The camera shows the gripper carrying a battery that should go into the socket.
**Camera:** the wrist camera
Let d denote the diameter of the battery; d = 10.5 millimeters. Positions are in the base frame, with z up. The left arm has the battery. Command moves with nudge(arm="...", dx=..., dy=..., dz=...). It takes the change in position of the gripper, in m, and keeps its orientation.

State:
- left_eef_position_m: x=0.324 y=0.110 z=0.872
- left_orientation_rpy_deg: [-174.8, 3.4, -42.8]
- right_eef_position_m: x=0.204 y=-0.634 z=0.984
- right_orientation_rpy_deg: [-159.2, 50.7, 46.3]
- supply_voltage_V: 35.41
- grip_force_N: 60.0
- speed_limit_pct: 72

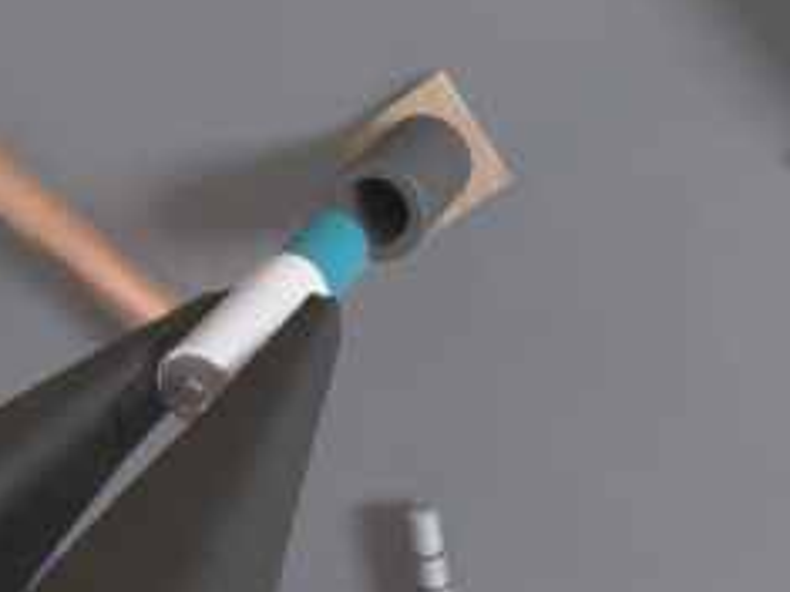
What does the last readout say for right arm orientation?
[-159.2, 50.7, 46.3]

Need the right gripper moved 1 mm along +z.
nudge(arm="right", dx=0.000, dy=0.000, dz=0.001)
